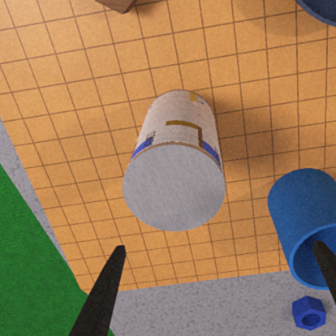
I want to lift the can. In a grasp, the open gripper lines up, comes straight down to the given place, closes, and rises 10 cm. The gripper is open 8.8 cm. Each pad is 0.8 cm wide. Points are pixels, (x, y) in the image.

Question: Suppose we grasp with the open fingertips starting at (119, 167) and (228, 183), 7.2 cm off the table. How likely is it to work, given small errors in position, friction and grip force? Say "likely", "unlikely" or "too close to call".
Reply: too close to call
